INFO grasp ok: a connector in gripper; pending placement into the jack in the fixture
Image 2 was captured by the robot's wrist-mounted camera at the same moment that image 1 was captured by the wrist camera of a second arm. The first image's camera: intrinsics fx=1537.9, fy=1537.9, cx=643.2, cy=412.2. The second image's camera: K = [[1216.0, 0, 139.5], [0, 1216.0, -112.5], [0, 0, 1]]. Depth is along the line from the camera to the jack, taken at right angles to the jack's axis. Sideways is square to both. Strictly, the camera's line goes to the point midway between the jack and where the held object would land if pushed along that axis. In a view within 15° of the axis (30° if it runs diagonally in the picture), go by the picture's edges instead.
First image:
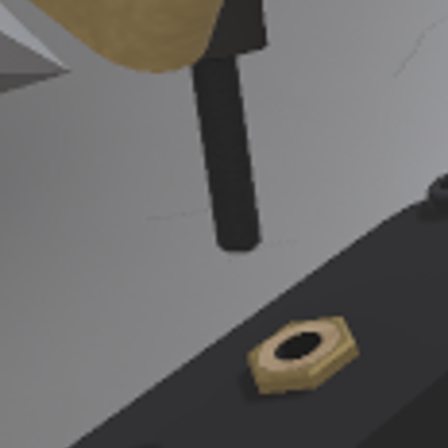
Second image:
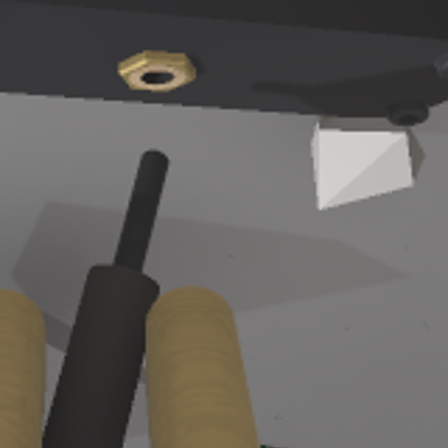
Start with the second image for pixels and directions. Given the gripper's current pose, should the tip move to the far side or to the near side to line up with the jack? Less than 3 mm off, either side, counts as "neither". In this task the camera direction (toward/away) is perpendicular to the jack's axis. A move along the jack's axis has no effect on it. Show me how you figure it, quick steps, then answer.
The second image: tip at [156, 154], jack at [157, 77]
The first image: tip at [240, 248], jack at [298, 346]
Let g be the gap along the axis, d the offset away from the second image's camera, and s the offset to the right in the second image
s ≈ -0.5 mm
In the second image it looks 10.4 mm out along the axis: 0.91 g + 0.41 d = 10.4
In the first image it looks -1.3 mm across the axis (right is positive): -0.7 d - 0.72 s = -1.3
Solving: g = 10.4 mm, d = 2.4 mm
Final answer: neither

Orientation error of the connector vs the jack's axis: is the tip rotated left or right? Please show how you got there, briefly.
Tip at [156, 154]
30 mm back along its center line: [99, 374]
If it were straight, that would be at [163, 387]
The difference has a component of 63.0 px left
At about 8.14 px/mm, that's 63.0 / 8.14 = 7.7 mm
Its rear end leans asin(7.7 / 30) = 15° that way, so its tip points right
Final answer: right

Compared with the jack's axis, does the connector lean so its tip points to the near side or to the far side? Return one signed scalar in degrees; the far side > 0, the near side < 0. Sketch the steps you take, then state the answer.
If it were straight, the connector would be seen about 70° from end-on
It's seen about 65° from end-on
Its rear end leans 70 - 65 = 5° to the near side, so its tip points to the far side
Final answer: 5
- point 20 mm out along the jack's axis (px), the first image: [216, 156]
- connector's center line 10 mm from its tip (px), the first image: [224, 140]
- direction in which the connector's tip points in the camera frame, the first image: [0.03, 0.91, 0.41]
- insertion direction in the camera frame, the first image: [0.23, 0.79, 0.56]
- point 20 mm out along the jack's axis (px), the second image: [162, 218]
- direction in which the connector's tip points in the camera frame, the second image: [0.24, -0.76, 0.60]
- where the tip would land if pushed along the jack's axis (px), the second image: [154, 84]
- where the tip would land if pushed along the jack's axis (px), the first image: [281, 342]
